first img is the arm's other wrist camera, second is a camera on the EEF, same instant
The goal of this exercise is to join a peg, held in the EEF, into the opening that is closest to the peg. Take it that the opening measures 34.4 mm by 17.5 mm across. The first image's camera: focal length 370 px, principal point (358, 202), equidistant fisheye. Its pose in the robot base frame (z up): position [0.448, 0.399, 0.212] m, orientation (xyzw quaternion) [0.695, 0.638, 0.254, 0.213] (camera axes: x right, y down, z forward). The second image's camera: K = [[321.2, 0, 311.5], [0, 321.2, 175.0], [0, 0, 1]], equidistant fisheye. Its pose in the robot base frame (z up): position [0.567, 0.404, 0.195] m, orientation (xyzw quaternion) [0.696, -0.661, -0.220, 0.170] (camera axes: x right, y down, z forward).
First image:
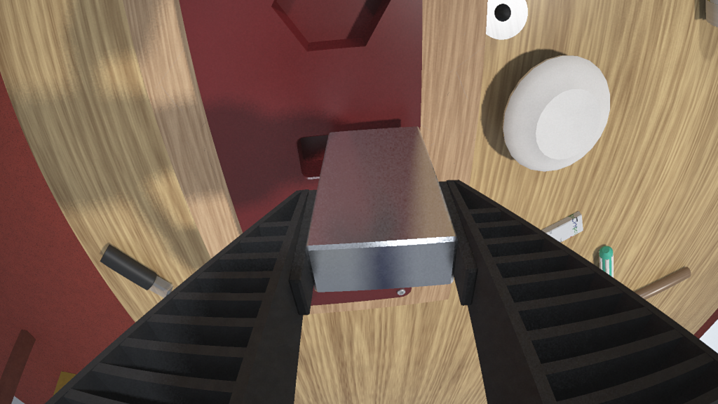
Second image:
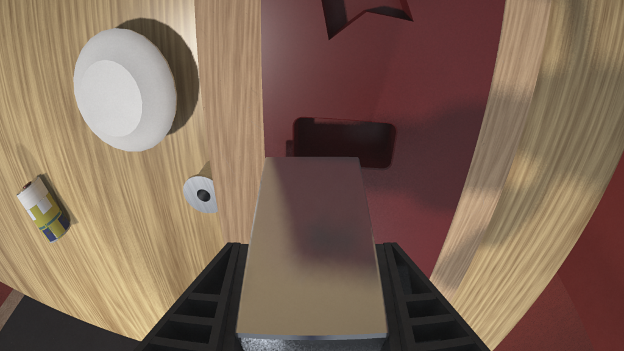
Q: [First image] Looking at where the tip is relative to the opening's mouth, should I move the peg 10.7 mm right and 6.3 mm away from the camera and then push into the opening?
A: No. That move goes the wrong way. Tilt the peg's tail end 4° right and 6° away from the camera, pivoting on its tip. Shift the peg 10.7 mm left and 6.3 mm away from the camera. Then push it straight in.
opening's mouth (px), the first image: (345, 155)
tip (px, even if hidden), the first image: (375, 146)
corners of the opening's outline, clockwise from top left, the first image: (295, 138), (391, 130), (392, 170), (302, 179)
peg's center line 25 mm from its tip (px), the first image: (377, 183)
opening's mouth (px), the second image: (344, 144)
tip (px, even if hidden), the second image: (311, 172)
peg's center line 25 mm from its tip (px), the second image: (311, 228)
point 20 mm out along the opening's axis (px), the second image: (344, 175)
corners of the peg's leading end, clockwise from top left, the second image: (267, 157), (356, 157), (353, 185), (270, 185)
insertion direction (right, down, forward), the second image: [0.08, -0.53, 0.85]
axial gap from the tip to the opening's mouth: 7.9 mm
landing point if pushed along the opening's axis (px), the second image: (313, 160)
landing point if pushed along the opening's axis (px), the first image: (372, 135)
